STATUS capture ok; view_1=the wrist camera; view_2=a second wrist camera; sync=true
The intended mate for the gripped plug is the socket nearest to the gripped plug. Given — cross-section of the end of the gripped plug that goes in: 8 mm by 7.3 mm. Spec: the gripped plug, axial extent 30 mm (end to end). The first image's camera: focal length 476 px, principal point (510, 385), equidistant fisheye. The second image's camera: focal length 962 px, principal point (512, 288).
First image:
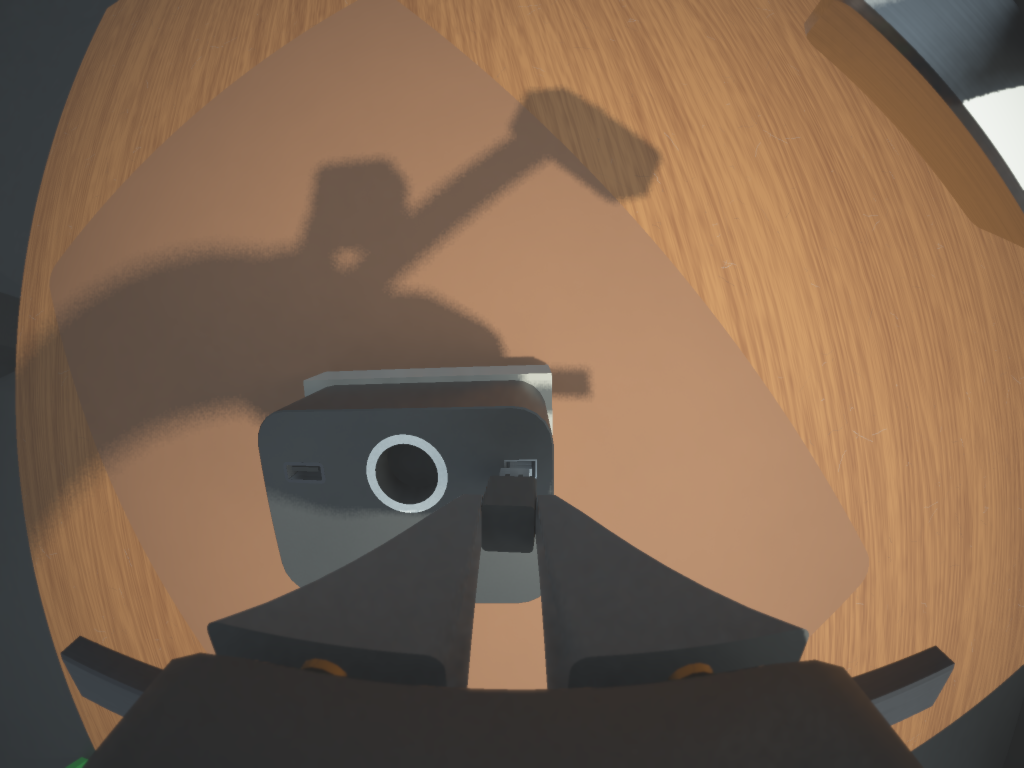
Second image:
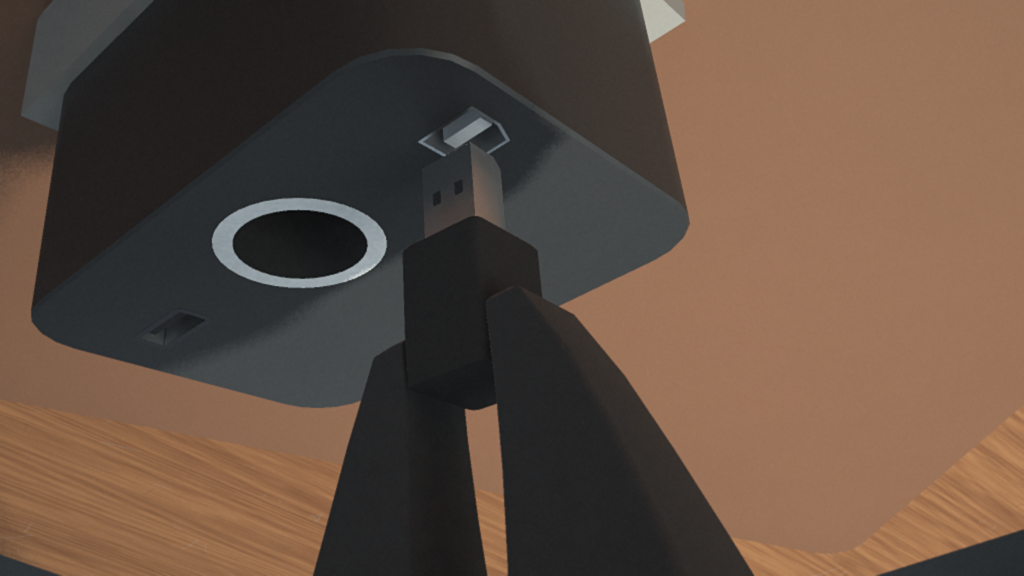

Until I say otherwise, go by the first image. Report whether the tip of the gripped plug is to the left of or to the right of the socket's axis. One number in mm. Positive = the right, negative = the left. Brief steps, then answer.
Tip at (515, 480), socket at (520, 473)
Gap along the axis ≈ 3.0 mm
Pushed straight in, it lands at (515, 476)
Its miss has a component of 5.5 px to the left
Scale that way ≈ 3.48 px/mm
Offset = 5.5 / 3.48 = 1.6 mm
=> -1.6

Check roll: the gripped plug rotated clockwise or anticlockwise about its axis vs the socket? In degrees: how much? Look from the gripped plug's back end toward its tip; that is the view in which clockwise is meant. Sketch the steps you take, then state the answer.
Across its tip, its midline runs from (500, 479) to (529, 480)
Matched to the socket, that would run from (500, 480) to (529, 480)
So it's rolled about 2° clockwise
=> Clockwise, 2°

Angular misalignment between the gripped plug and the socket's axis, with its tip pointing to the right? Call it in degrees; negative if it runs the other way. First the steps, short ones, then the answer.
Tip at (515, 480)
20 mm back along its center line: (510, 510)
If it were straight, that would be at (513, 510)
The difference has a component of 3.4 px to the left
At about 4.13 px/mm, that's 3.4 / 4.13 = 0.8 mm
Its back end leans asin(0.8 / 20) = 2° that way, so its tip points to the right
=> 2

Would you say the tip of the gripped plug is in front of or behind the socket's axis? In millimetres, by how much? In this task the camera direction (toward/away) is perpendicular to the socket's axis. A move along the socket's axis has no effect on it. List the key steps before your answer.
The first image: tip at (515, 480), socket at (520, 473)
The second image: tip at (465, 165), socket at (468, 138)
Let g be the gap along the axis, d the offset away from the first image's camera, and s the offset to the right in the first image
s ≈ -1.6 mm
In the first image it looks 1.8 mm out along the axis: 0.36 g + 0.93 d + 0.02 s = 1.8
In the second image it looks 3.4 mm out along the axis: 0.79 g + 0.48 d - 0.37 s = 3.4
Solving: g = 3.1 mm, d = 0.8 mm
=> Behind, 0.8 mm

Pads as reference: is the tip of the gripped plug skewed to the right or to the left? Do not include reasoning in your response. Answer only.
Right
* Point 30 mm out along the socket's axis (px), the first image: (520, 520)
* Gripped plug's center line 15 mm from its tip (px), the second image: (471, 270)
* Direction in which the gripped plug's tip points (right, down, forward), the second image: [-0.08, -0.89, 0.45]
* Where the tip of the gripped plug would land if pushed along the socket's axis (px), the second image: (463, 146)
